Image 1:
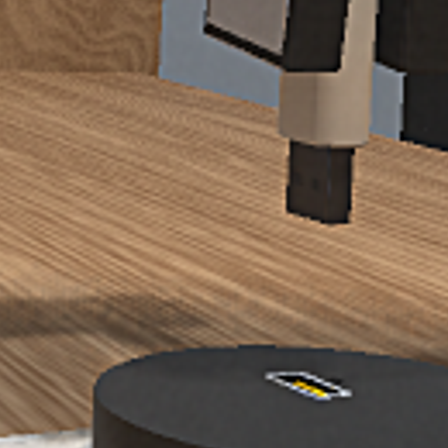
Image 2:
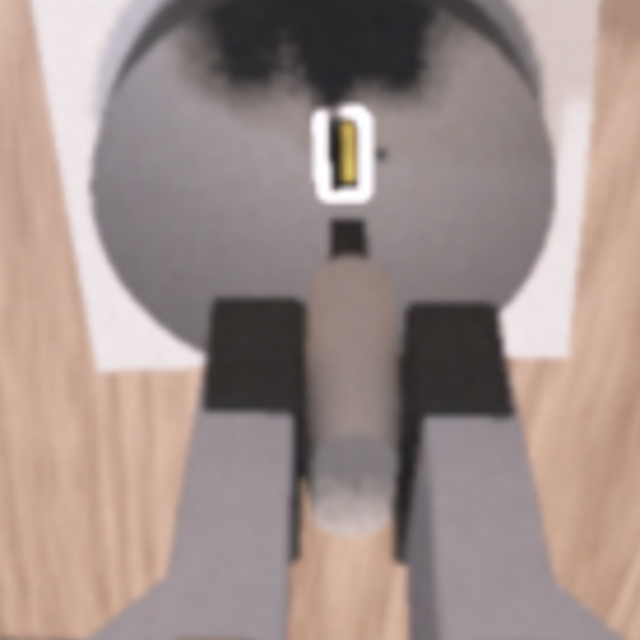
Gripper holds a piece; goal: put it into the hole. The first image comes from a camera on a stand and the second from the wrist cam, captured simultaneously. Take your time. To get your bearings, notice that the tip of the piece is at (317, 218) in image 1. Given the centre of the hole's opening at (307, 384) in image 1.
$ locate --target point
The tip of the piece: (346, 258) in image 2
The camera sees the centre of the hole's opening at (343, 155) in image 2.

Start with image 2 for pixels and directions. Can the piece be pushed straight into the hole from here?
No. Twist the piece 3.8 deg anticlockwise, as seen from its back end. Then push it straight in.
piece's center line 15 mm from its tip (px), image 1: (322, 121)
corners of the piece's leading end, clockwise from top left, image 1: (284, 211), (309, 211), (350, 224), (325, 225)
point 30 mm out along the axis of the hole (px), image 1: (319, 192)
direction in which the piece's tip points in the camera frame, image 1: [-0.05, 1.00, 0.07]
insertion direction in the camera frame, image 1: [-0.05, 1.00, 0.07]
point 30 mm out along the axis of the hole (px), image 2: (347, 277)
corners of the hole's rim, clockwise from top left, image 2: (323, 116), (360, 115), (362, 192), (327, 193)
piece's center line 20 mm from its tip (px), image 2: (349, 359)
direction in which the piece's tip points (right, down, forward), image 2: [0.01, -0.66, 0.75]
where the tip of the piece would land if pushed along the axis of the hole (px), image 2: (342, 155)
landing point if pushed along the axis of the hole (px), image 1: (307, 384)
